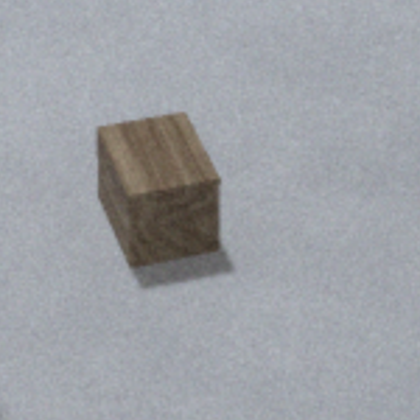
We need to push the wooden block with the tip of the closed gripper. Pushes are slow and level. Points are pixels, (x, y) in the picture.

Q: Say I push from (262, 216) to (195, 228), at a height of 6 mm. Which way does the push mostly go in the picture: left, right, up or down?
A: left

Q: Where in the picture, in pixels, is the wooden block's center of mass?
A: (157, 188)

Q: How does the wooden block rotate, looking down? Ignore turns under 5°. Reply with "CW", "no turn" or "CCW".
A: CW
